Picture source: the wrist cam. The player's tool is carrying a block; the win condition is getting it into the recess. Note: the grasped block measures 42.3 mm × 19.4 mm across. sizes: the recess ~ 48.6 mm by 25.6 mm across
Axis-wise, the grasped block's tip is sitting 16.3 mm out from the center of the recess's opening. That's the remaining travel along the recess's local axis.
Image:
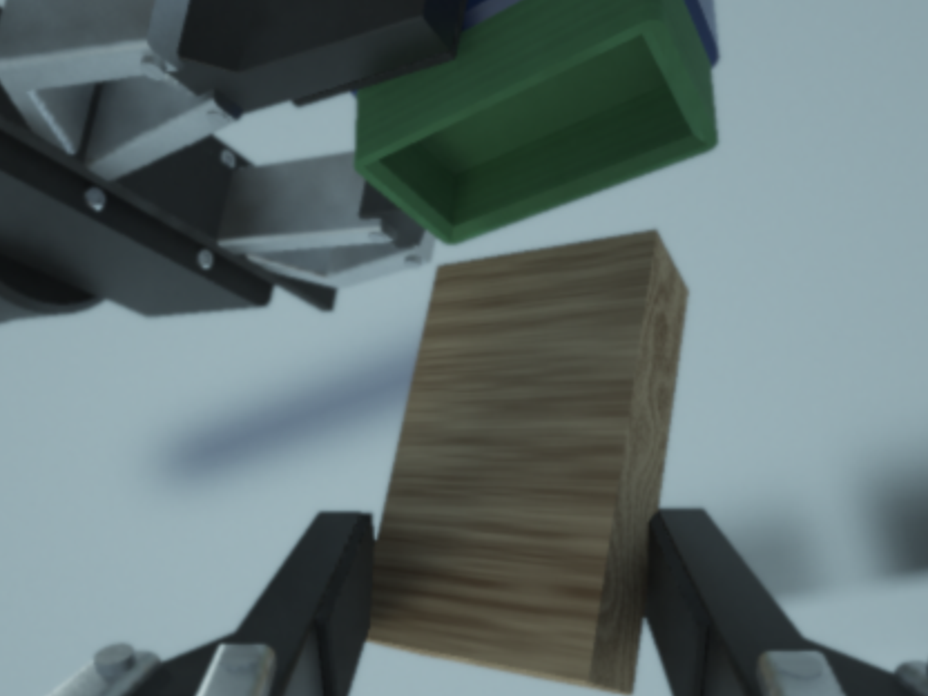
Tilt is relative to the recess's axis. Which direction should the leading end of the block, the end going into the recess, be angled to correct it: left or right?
left
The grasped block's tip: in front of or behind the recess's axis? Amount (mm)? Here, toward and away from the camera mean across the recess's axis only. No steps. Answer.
Behind, 12.9 mm
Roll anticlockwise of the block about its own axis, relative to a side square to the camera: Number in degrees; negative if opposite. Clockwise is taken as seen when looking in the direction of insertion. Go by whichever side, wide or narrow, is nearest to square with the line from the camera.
29
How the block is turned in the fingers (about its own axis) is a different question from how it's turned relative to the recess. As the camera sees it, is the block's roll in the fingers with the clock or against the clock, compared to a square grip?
against the clock
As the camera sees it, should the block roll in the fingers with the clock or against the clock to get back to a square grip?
with the clock
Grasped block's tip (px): (559, 275)
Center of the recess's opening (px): (531, 156)
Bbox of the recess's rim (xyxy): [377, 43, 694, 234]
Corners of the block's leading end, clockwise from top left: (440, 264), (655, 228), (686, 287), (486, 311)
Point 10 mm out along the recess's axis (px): (532, 206)
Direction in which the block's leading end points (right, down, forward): [0.20, -0.95, 0.22]
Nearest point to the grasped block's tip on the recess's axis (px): (534, 239)
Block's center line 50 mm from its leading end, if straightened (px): (569, 541)
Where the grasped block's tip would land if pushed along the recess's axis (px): (556, 198)
